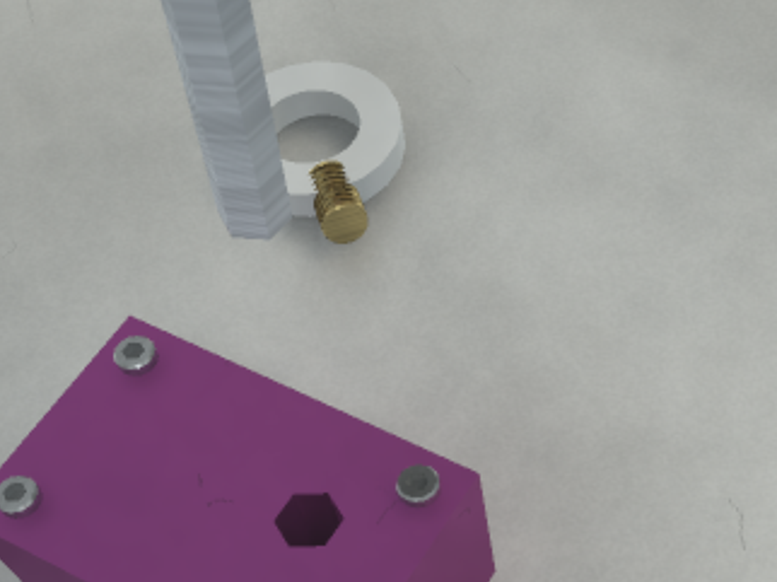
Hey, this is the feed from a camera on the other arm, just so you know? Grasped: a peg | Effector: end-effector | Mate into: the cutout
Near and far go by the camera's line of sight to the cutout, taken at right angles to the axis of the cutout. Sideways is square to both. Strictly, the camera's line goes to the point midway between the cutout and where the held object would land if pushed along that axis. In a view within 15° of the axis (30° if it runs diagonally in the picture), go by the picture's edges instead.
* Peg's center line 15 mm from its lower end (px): (225, 86)

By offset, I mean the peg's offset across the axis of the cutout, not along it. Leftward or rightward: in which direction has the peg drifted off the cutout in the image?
Rightward

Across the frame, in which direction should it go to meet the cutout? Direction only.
left
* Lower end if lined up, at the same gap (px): (240, 361)
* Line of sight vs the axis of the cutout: 35.2°

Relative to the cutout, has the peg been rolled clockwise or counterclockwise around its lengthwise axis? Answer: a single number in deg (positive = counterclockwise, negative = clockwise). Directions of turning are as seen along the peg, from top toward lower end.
-3.0

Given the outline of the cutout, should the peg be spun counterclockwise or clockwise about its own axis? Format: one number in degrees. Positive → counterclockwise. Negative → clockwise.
3.0
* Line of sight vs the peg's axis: 48.6°
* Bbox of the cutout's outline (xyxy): [275, 493, 342, 547]
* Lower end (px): (255, 216)
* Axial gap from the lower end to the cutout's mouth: 28.9 mm
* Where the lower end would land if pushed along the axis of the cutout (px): (318, 393)

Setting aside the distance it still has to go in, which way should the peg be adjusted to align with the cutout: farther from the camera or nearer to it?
Nearer

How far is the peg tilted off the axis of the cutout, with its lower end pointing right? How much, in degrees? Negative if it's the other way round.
-5.2
